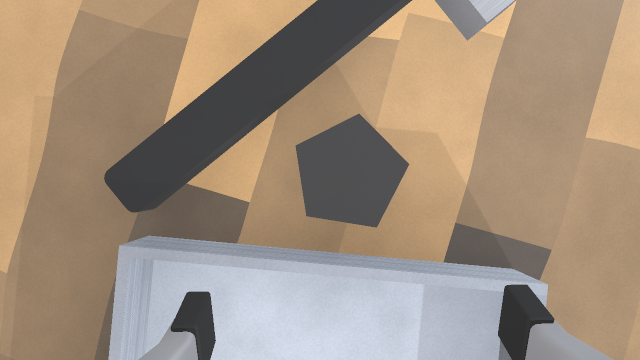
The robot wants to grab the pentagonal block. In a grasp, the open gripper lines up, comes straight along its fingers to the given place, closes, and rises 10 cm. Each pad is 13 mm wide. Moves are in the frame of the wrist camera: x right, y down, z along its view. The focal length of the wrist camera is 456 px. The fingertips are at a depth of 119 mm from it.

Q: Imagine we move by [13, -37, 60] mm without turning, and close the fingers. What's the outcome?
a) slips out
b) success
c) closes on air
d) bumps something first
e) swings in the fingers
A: b
